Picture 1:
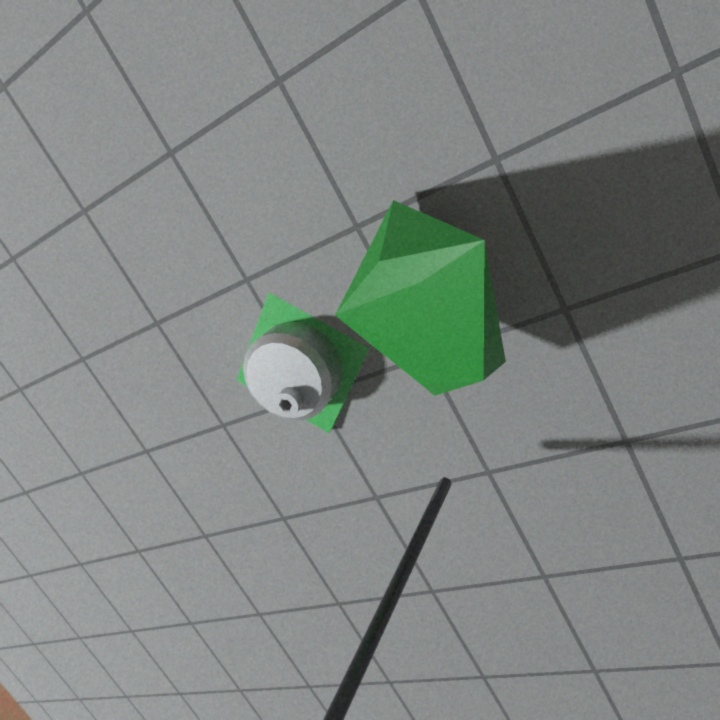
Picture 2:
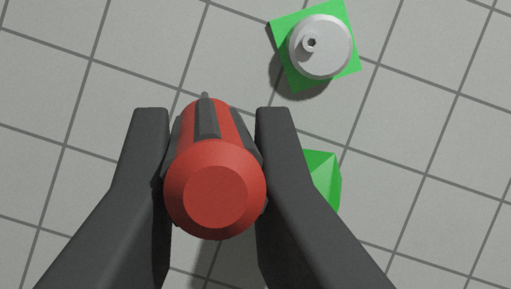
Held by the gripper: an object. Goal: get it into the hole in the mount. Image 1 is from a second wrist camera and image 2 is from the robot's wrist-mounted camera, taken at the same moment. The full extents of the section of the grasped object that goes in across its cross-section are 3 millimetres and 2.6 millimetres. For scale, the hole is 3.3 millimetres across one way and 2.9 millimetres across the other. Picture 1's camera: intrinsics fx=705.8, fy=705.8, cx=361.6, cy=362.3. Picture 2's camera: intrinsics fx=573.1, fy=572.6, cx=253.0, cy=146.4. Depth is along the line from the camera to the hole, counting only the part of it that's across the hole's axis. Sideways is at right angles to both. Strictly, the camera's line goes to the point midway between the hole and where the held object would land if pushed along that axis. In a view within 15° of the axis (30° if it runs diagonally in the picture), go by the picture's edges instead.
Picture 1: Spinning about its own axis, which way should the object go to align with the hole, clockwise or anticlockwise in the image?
It should go anticlockwise.
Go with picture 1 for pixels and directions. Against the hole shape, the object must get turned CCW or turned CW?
CCW
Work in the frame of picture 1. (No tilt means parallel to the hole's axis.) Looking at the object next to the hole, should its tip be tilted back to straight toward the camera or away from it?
Its tip should be tilted back away from the camera.
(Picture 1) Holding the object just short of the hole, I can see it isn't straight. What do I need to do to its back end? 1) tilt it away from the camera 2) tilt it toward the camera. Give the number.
2
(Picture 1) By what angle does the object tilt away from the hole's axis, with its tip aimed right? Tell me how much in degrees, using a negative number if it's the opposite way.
1
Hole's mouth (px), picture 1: (285, 405)
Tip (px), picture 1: (446, 481)
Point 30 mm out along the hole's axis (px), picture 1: (227, 467)
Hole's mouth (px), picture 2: (311, 42)
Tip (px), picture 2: (204, 95)
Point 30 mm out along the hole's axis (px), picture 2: (329, 48)
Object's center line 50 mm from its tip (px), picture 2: (206, 114)
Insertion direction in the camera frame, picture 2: [-0.09, -0.24, 0.97]
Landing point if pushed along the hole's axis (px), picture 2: (204, 94)
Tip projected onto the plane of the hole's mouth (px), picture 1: (447, 478)
